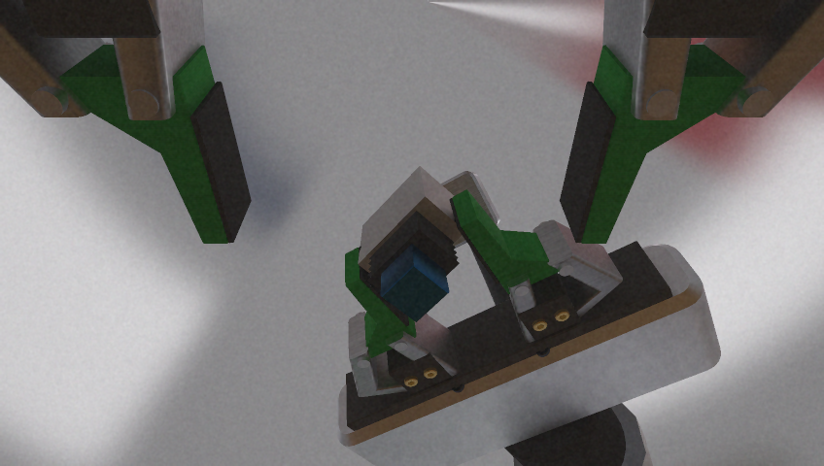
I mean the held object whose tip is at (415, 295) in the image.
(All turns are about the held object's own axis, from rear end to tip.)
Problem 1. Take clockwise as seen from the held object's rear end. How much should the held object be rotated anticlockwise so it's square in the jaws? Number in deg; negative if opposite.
16.5
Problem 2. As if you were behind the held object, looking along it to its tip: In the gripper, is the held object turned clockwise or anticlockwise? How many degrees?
Clockwise, 16.5°
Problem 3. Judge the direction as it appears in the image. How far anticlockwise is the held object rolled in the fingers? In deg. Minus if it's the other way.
16.5
